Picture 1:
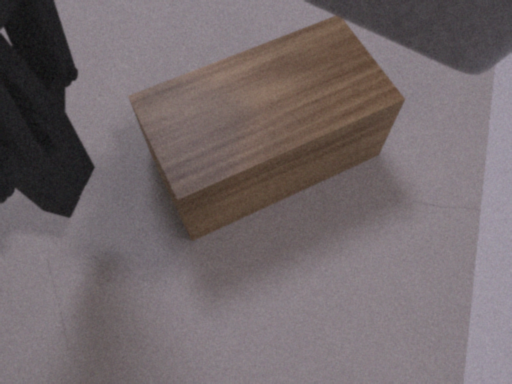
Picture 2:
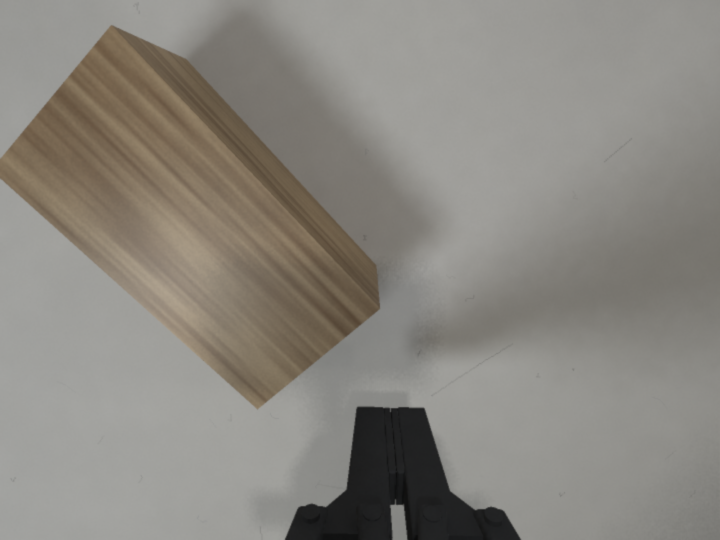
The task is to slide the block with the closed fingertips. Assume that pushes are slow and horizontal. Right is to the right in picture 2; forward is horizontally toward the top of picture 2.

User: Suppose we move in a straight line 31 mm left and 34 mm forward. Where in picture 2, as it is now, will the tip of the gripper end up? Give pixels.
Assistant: [300, 335]

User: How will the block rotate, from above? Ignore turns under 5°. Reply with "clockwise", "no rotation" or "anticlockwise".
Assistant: no rotation

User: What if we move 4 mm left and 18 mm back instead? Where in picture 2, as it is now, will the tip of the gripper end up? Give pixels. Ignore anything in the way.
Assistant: [377, 462]

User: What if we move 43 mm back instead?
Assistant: [387, 515]

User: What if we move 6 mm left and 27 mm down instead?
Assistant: [372, 381]
